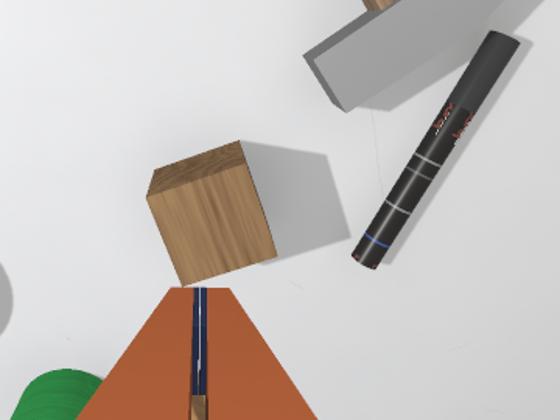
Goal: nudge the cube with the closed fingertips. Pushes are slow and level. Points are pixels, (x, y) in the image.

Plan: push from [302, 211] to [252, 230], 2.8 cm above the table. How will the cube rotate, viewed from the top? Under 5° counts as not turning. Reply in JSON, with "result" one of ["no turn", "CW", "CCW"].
{"result": "CW"}
